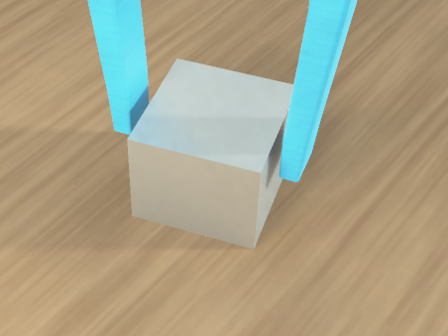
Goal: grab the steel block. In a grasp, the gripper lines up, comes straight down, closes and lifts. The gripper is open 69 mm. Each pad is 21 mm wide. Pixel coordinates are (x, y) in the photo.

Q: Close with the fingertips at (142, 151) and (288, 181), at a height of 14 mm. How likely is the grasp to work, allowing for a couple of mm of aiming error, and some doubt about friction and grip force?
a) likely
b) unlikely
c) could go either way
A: a
